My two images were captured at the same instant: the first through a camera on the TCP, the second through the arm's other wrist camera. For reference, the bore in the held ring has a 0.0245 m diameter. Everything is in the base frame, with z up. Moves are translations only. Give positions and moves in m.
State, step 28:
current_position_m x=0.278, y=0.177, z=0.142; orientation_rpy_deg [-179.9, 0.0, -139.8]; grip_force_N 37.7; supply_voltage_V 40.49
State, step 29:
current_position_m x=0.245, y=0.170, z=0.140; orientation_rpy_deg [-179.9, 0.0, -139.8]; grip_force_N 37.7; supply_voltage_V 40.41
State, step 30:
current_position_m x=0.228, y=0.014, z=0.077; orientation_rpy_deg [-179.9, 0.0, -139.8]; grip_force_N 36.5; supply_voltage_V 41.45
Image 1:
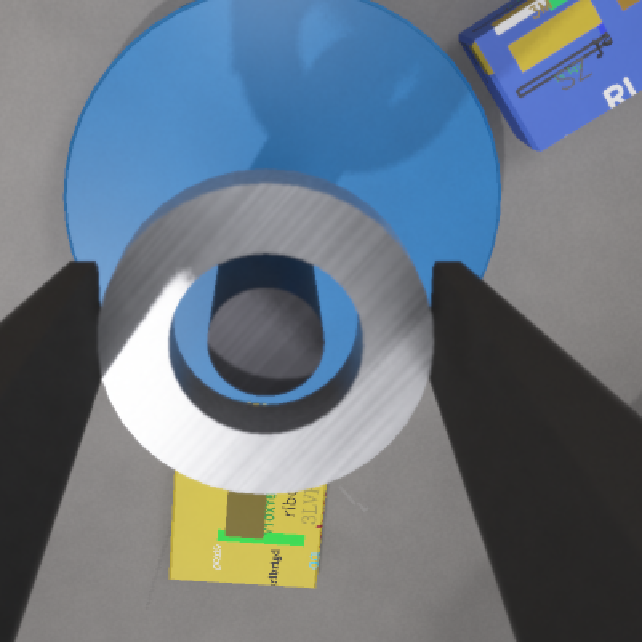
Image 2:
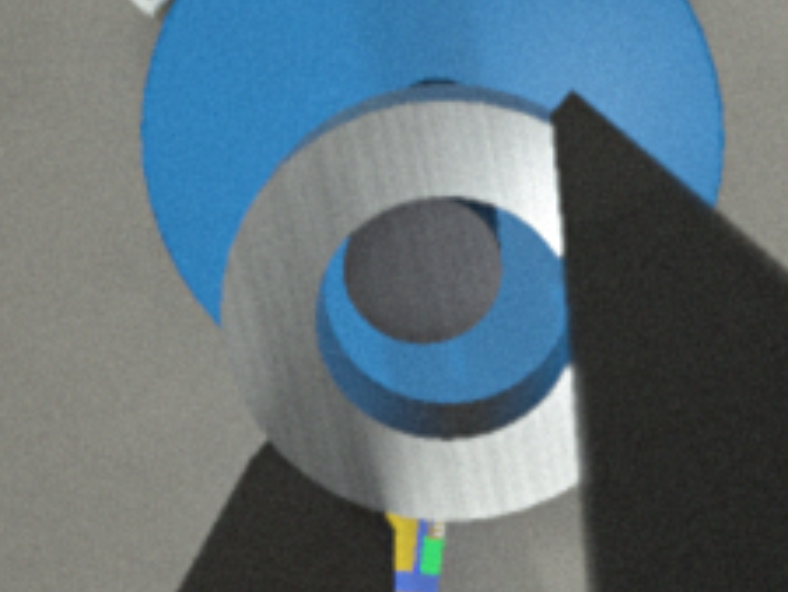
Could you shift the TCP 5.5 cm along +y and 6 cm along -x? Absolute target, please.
x=0.168, y=0.069, z=0.077
